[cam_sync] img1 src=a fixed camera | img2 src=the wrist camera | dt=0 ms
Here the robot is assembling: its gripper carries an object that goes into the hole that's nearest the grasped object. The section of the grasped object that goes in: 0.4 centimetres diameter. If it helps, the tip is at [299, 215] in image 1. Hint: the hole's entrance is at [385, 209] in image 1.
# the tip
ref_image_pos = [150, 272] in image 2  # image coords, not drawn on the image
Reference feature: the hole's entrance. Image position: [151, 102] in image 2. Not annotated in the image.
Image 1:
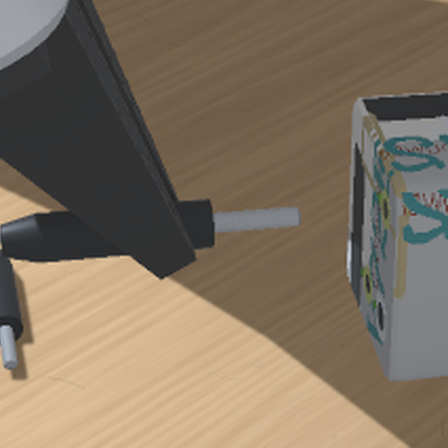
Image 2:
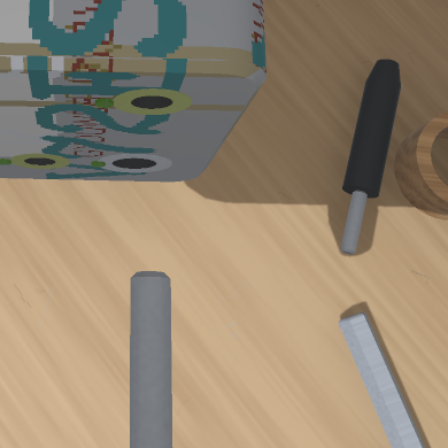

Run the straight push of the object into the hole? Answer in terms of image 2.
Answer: Yes. It's lined up and straight, so push it straight in.
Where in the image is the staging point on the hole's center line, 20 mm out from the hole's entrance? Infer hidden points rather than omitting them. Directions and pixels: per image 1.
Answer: [289, 217]
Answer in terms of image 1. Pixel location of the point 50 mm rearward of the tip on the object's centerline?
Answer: [47, 237]
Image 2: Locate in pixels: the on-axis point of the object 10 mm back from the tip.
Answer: [150, 378]
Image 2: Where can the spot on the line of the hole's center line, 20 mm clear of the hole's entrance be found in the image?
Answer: [152, 294]
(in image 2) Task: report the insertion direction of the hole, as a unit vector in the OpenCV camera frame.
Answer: [0.03, -0.96, 0.28]
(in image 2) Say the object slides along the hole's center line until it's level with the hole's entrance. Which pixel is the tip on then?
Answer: [149, 102]
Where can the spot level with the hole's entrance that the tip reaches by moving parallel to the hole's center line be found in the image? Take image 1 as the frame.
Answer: [385, 208]
